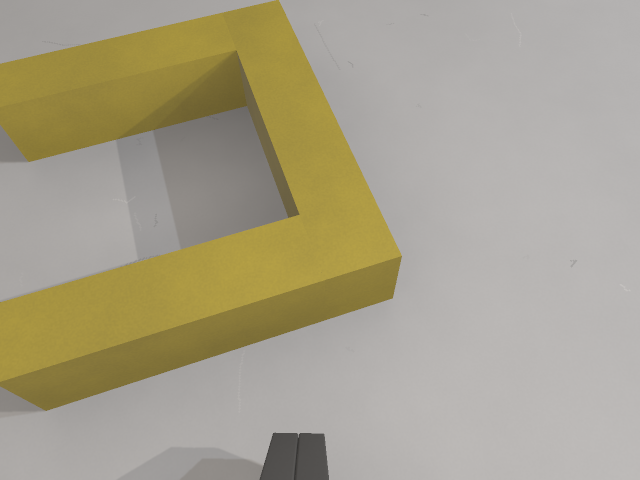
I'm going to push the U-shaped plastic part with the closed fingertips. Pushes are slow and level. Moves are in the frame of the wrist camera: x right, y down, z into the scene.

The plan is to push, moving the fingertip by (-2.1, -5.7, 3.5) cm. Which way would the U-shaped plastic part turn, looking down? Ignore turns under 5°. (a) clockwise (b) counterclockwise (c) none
c
